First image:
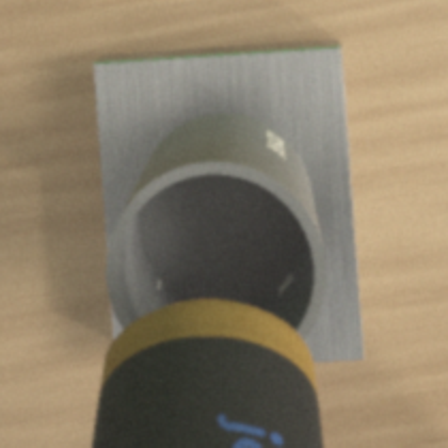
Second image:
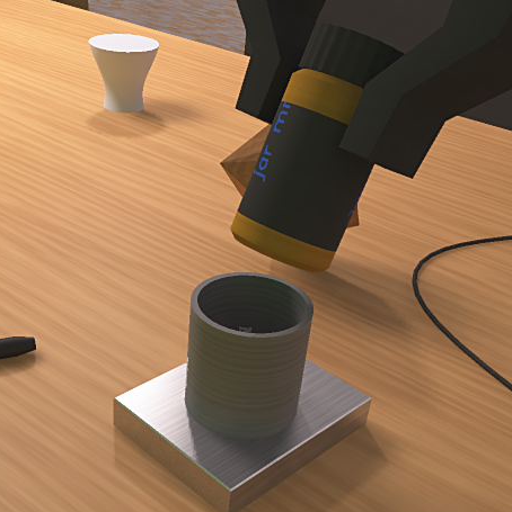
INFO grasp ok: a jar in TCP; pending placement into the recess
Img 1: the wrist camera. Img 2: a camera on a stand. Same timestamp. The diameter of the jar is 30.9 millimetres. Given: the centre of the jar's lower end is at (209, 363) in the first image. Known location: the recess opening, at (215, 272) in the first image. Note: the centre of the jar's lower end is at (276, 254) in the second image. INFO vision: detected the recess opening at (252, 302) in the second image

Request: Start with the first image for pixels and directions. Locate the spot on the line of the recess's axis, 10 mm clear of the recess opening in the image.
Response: (212, 299)
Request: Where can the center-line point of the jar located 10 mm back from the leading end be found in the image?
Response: (207, 429)
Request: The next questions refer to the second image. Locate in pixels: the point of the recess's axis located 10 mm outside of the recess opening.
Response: (255, 273)
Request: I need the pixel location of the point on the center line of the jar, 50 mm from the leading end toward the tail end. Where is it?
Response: (346, 88)
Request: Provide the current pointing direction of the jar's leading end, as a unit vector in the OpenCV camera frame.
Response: [-0.37, 0.90, 0.23]
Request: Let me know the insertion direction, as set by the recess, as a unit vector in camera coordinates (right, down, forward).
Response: [-0.07, 0.83, 0.56]
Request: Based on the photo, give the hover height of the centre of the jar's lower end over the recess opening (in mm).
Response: 14 mm
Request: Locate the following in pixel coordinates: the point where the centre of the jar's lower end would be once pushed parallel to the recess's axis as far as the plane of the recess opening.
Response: (271, 295)
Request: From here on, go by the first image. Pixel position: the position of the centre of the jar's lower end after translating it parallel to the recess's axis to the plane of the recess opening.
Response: (214, 318)
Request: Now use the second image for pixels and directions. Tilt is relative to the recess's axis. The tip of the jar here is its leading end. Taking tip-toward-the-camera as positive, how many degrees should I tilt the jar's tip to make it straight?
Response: -21 degrees
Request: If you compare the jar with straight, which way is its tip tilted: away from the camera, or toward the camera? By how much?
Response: Toward the camera, 21 degrees
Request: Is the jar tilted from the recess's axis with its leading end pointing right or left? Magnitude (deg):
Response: Left, 16°
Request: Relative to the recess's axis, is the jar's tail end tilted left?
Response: No
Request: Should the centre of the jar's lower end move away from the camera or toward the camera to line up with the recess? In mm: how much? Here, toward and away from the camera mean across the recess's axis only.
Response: Toward, 5 mm
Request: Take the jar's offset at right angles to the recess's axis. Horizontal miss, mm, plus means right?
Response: 5 mm
